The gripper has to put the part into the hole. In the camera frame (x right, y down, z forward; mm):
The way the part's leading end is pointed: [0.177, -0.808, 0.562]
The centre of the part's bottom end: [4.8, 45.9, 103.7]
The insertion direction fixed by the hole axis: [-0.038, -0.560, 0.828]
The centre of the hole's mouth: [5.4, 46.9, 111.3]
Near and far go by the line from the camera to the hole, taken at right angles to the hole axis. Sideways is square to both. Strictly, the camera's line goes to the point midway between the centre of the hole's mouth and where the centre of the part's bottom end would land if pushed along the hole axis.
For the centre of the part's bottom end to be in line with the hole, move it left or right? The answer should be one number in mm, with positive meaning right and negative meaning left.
0.5
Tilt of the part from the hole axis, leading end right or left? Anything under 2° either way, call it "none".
right
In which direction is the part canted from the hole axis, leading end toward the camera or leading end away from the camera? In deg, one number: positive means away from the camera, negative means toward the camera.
-20.3
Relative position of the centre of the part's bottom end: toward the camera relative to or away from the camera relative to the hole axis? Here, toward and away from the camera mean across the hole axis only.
toward
